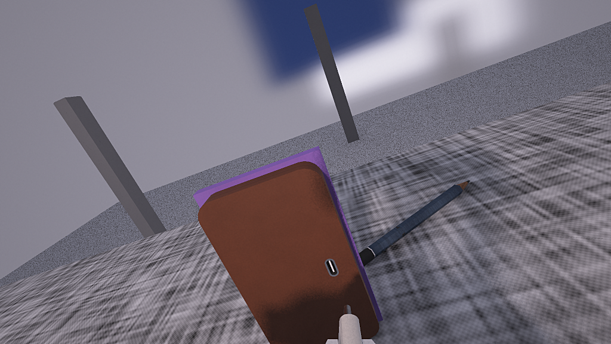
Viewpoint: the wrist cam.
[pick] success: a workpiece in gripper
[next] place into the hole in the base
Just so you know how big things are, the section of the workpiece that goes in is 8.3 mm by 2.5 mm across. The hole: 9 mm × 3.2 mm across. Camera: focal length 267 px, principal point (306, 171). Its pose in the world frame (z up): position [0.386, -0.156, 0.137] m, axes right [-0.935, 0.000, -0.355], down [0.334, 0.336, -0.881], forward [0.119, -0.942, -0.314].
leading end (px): (346, 313)
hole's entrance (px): (331, 267)
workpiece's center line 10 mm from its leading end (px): (349, 338)
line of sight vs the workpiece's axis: 45 degrees
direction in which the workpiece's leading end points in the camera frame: [0.06, -0.29, 0.95]
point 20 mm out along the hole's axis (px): (336, 301)
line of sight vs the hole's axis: 40 degrees
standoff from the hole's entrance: 29.4 mm
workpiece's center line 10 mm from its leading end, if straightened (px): (351, 339)
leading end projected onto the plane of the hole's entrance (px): (337, 260)
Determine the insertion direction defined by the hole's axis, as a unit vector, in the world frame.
[0.00, -1.00, 0.00]
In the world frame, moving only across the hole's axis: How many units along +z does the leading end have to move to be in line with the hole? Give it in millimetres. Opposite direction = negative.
-2.7
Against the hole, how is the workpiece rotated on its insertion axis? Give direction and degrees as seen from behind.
Clockwise 21°
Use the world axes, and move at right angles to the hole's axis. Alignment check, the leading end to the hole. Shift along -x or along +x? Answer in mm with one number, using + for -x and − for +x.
-3.8
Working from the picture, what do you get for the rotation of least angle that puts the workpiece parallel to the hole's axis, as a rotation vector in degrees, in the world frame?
[-4, 0, 3]
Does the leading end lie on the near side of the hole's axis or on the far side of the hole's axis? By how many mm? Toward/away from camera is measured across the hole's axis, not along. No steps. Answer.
3.4 mm to the near side
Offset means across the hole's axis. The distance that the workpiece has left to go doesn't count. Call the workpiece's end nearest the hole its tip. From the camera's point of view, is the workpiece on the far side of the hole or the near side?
The near side
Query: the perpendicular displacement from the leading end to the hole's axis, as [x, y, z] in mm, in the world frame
[3.8, 0.0, -2.7]
